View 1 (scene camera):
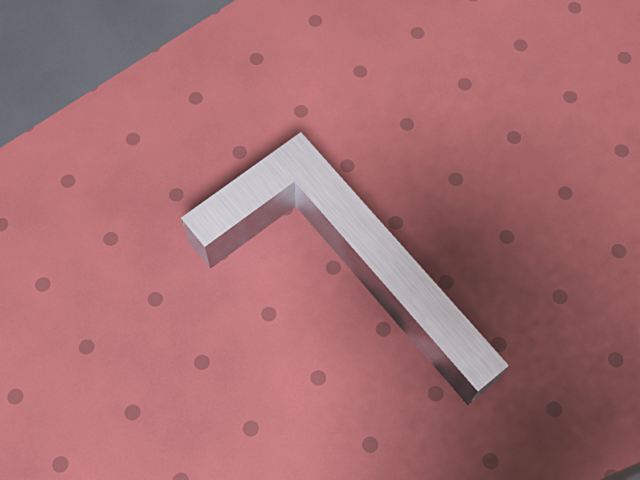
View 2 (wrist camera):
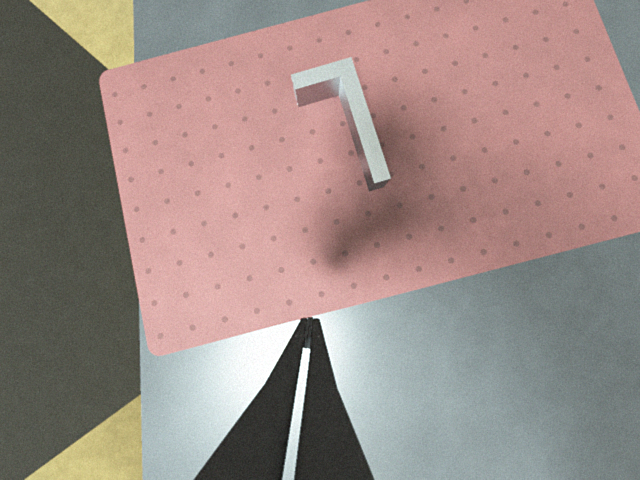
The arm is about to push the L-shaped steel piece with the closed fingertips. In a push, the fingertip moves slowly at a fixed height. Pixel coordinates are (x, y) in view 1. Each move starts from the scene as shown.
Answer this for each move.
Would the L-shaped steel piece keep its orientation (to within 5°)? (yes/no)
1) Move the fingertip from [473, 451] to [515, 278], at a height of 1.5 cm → no
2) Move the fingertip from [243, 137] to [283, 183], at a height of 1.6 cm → yes
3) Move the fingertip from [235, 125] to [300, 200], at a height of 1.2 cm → yes
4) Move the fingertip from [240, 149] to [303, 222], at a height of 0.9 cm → yes
